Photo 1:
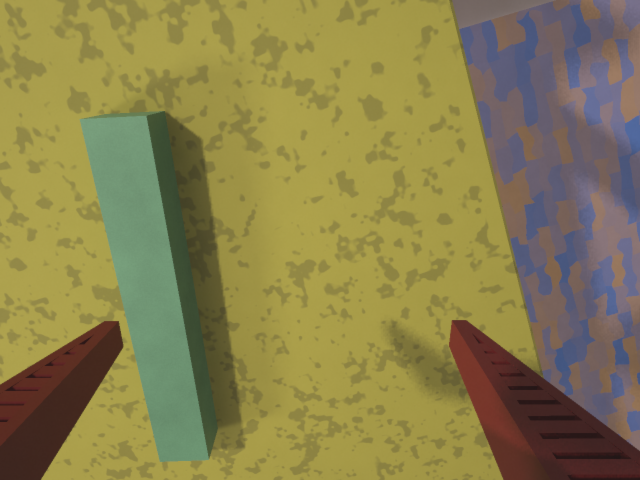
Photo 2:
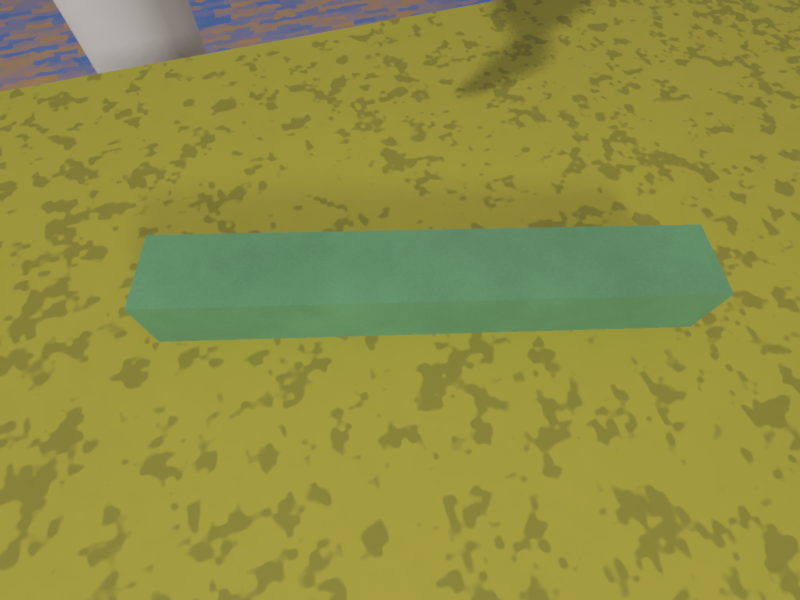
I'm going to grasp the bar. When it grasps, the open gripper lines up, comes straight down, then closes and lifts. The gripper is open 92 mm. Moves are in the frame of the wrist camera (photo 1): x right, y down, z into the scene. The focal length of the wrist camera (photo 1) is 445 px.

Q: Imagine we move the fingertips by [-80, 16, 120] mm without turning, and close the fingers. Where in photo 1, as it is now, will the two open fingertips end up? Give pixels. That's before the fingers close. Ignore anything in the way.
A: [74, 317] and [241, 317]

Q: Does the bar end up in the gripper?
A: No
